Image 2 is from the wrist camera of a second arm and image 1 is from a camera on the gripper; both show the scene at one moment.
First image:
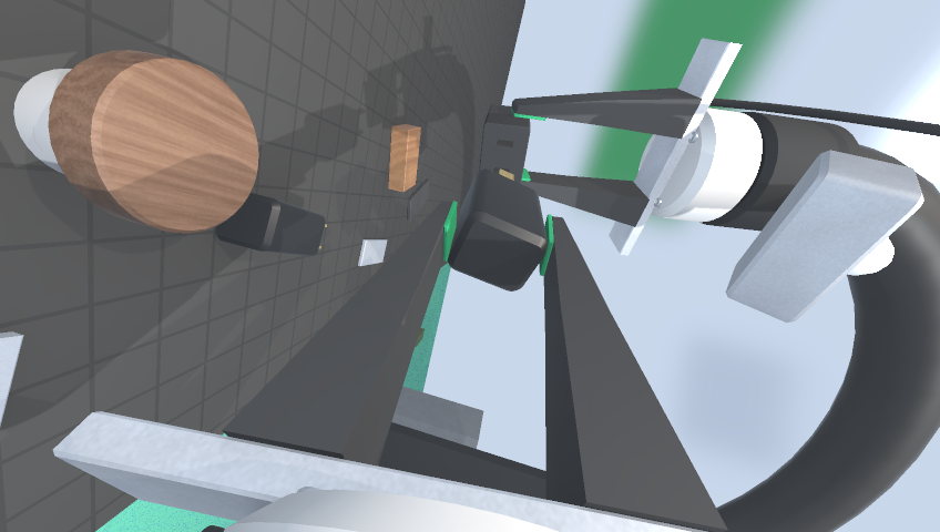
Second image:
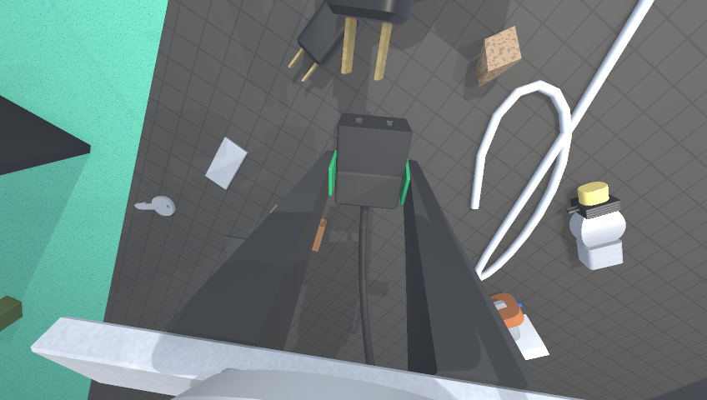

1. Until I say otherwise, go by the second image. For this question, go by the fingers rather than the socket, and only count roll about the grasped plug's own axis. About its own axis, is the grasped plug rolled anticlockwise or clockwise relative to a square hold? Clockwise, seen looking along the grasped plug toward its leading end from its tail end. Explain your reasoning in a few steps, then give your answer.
Across its leading end, its midline runs from [344, 73] to [380, 80]
Square in the fingers, that would run from [342, 73] to [381, 79]
So it's rolled about 19° clockwise
Final answer: clockwise
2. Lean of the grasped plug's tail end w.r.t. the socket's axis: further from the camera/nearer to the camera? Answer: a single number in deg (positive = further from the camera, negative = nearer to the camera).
-2
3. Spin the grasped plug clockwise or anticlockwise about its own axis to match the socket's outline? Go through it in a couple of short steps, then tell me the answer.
Across its leading end, its midline runs from [344, 73] to [380, 80]
Matched to the socket, that would run from [342, 73] to [381, 79]
So it's rolled about 19° clockwise
Final answer: anticlockwise
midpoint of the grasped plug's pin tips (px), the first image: [499, 186]
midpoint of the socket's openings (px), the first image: [502, 157]
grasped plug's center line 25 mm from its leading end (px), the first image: [498, 212]
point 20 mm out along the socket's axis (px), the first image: [500, 175]
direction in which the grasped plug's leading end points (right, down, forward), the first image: [0.09, -0.58, 0.81]
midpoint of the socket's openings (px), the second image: [374, 121]
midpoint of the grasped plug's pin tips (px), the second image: [362, 76]
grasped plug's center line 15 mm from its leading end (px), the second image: [368, 27]
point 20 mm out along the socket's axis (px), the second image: [381, 65]
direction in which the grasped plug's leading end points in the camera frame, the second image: [-0.12, 0.81, 0.57]
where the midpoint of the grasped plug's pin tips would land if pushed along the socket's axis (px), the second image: [358, 120]
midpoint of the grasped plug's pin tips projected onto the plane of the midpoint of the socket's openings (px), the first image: [501, 171]
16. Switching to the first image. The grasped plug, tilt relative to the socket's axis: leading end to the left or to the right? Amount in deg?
left, 2°
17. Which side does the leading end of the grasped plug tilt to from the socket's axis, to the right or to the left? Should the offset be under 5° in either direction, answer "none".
none
